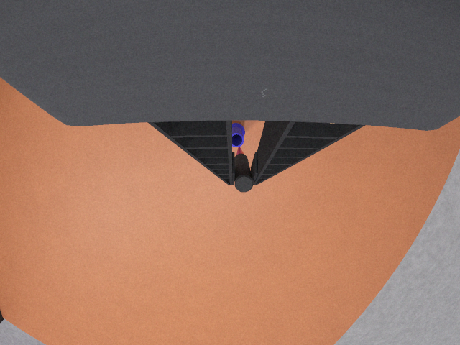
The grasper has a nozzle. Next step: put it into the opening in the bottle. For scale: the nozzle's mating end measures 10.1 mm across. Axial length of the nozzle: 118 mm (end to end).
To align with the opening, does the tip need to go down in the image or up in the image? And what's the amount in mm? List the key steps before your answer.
Tip at [239, 147], opening at [236, 140]
Gap along the axis ≈ 4.9 mm
Pushed straight in, it lands at [239, 146]
Its miss has a component of 6.4 px down in the image
Scale that way ≈ 0.91 px/mm
Offset = 6.4 / 0.91 = 7.0 mm
Answer: Up, 7.0 mm
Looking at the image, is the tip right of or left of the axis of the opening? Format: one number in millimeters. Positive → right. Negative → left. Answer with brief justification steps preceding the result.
Tip at [239, 147], opening at [236, 140]
Gap along the axis ≈ 4.9 mm
Pushed straight in, it lands at [239, 146]
Its miss has a component of 2.6 px right
Scale that way ≈ 0.92 px/mm
Offset = 2.6 / 0.92 = 2.8 mm
Answer: 2.8
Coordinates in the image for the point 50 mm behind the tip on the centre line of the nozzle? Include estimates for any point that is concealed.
[240, 158]
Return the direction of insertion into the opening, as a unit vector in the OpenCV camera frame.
[0.00, -0.30, 0.96]
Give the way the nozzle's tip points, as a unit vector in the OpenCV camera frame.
[0.00, -0.30, 0.96]
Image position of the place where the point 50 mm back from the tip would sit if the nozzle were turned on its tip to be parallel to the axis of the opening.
[240, 158]
